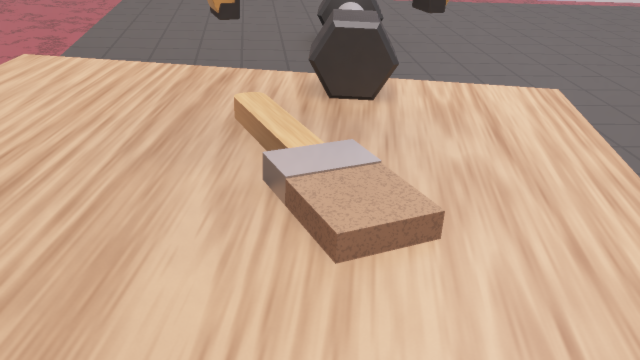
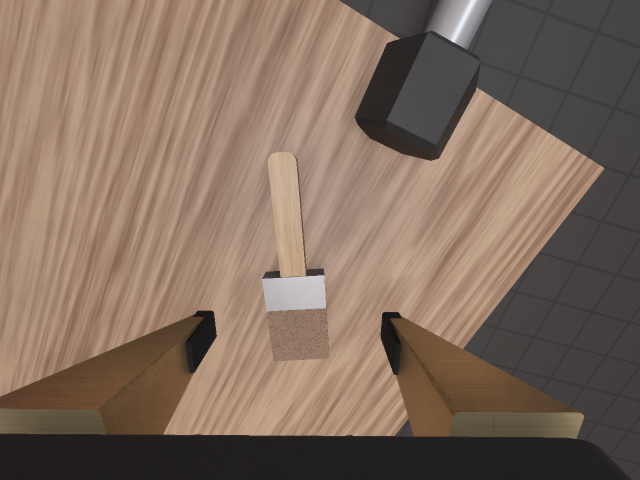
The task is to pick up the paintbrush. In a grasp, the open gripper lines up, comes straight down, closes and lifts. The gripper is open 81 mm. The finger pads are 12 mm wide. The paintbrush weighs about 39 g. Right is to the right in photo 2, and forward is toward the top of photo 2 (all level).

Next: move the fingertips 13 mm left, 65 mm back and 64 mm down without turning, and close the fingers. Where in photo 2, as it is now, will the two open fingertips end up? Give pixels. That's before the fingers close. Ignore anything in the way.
[240, 348] and [341, 349]

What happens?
It's held firmly, and lifts cleanly.

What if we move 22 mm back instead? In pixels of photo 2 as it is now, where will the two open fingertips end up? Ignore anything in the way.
[220, 361] and [378, 362]

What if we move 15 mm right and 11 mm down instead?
[253, 311] and [405, 312]

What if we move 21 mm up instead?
[196, 353] and [392, 354]

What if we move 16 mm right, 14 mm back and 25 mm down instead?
[262, 319] and [397, 320]
